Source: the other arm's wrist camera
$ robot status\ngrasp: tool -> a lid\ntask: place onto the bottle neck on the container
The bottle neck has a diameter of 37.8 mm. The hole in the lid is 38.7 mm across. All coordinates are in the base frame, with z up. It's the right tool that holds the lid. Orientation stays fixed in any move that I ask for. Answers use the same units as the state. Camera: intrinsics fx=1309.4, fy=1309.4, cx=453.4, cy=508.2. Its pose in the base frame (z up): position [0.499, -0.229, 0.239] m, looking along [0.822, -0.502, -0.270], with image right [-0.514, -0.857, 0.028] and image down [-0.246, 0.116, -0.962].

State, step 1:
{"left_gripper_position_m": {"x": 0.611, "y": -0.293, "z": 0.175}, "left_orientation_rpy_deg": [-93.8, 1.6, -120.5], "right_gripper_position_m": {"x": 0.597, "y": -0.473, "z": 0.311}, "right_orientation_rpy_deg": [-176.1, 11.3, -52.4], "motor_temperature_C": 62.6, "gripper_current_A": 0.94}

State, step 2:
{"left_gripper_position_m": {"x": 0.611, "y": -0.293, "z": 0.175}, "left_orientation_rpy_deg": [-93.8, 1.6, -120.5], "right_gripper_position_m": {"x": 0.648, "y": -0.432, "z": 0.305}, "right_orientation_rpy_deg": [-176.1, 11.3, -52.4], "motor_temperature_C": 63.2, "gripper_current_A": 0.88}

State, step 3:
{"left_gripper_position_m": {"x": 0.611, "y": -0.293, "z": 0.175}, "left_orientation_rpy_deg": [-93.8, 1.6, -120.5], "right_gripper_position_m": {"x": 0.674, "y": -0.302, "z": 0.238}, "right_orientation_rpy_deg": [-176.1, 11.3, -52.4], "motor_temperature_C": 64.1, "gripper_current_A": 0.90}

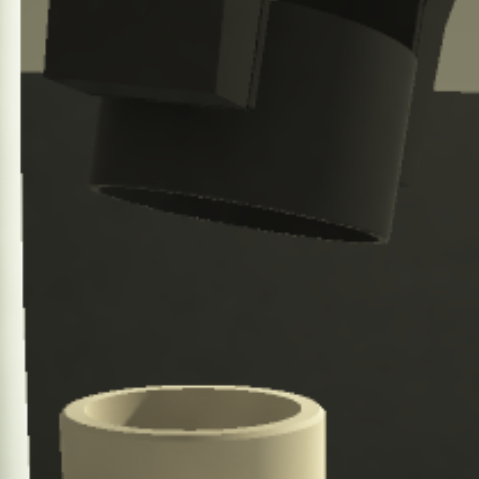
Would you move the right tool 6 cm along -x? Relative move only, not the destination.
{"x": -0.060, "y": 0.000, "z": 0.000}

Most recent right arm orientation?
[-176.1, 11.3, -52.4]
